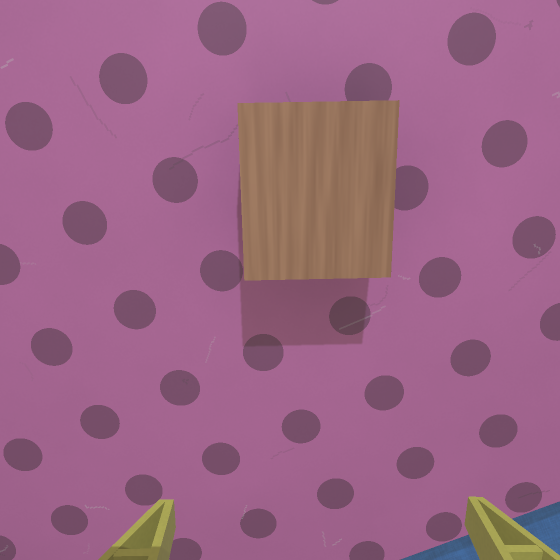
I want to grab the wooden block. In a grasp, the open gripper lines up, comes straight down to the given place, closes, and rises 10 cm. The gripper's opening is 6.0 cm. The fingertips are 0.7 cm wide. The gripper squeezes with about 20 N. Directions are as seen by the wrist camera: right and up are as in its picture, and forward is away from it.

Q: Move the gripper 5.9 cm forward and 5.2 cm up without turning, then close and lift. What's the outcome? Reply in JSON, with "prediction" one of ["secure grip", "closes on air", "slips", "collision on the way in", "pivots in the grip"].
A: {"prediction": "secure grip"}

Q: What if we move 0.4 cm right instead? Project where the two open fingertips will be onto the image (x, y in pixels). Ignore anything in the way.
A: [195, 513] and [486, 510]

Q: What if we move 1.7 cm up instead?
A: [174, 432] and [466, 430]

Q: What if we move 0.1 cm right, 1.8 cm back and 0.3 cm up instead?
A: [161, 540] and [511, 536]

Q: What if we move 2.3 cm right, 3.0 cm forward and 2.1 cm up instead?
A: [285, 381] and [511, 379]

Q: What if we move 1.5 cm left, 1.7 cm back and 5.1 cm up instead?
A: [69, 259] and [416, 258]

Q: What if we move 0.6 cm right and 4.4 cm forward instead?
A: [227, 445] and [433, 444]
